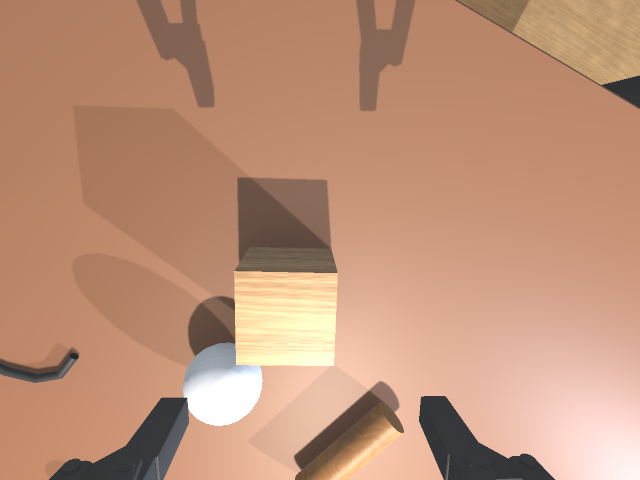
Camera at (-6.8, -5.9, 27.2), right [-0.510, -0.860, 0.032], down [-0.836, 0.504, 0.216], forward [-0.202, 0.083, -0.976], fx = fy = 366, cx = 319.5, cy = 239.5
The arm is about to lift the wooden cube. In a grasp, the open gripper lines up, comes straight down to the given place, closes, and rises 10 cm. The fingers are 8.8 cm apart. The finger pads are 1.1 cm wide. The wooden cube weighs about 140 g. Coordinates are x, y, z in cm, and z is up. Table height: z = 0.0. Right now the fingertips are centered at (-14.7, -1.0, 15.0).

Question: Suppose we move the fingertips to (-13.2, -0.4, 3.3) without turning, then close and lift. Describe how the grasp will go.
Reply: It's held firmly, and lifts cleanly.
